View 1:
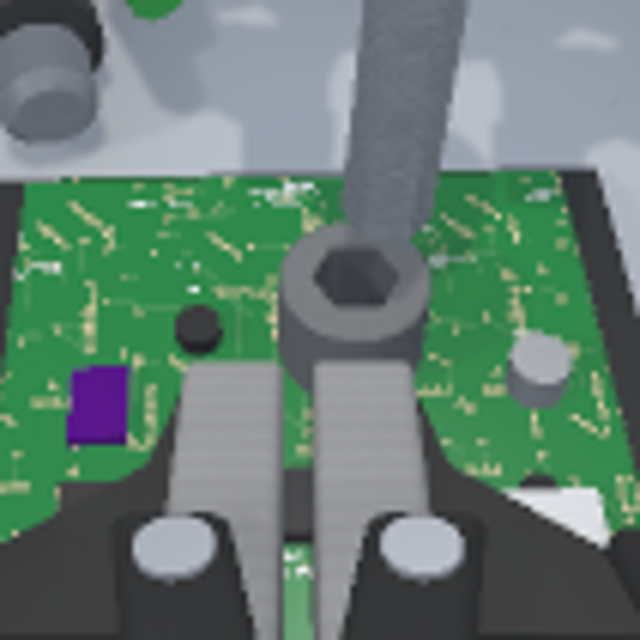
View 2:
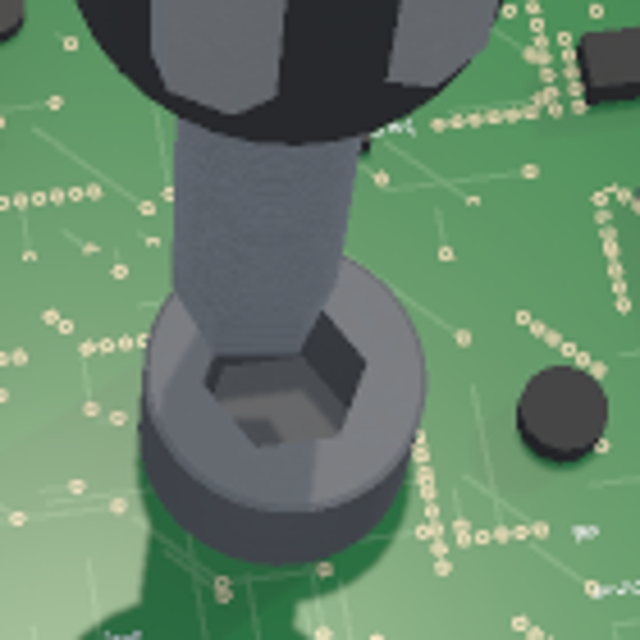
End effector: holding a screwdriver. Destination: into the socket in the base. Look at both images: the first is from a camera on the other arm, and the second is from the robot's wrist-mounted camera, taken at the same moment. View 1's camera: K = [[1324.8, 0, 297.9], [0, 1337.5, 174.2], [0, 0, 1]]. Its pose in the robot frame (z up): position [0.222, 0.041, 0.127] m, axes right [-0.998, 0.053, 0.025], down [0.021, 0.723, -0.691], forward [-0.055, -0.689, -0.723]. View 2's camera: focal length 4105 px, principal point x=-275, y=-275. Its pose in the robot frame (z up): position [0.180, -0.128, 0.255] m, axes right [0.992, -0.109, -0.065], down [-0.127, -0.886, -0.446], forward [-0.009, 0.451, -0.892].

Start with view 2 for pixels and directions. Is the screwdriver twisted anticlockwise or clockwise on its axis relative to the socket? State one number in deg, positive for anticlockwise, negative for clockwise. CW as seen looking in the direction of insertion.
-8
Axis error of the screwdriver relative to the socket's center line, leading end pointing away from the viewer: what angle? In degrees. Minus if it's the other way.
4
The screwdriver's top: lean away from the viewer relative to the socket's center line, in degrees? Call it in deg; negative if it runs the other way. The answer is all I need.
-4
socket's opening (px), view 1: x=356, y=276
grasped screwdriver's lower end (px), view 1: x=385, y=216
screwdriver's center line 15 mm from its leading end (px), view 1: x=401, y=105
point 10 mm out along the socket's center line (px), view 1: x=361, y=217
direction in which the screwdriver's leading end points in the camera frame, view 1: [-0.06, 0.74, 0.67]
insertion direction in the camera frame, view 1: [-0.03, 0.69, 0.72]
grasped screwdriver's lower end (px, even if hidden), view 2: x=253, y=287
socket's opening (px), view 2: x=285, y=372
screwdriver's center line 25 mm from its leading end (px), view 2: x=264, y=166
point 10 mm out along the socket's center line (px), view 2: x=294, y=321
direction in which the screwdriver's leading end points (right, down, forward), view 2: [0.09, 0.38, 0.92]
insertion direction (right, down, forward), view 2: [0.06, 0.45, 0.89]
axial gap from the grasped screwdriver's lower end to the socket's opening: 12 mm
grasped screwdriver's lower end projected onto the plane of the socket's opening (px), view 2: x=243, y=351
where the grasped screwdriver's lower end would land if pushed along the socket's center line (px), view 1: x=377, y=288
